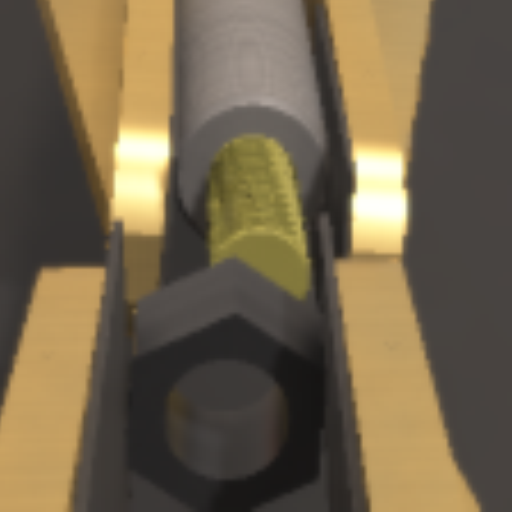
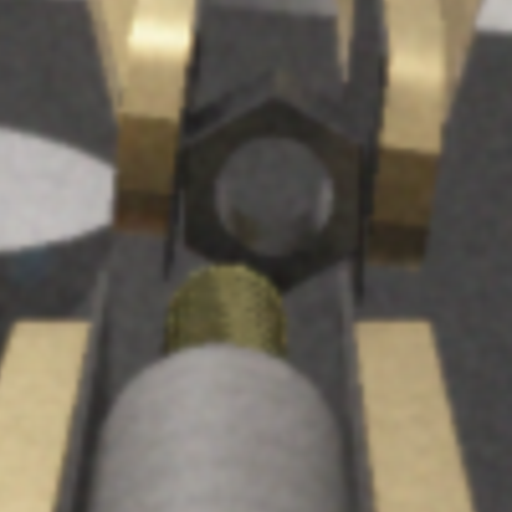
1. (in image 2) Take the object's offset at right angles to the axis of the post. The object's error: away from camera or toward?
Toward the camera.
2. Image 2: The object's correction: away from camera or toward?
Away from the camera.
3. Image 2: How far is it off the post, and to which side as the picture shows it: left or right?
3 mm to the right
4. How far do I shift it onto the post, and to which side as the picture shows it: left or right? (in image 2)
3 mm to the left
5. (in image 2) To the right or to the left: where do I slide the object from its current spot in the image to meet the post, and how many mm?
To the left, 3 mm
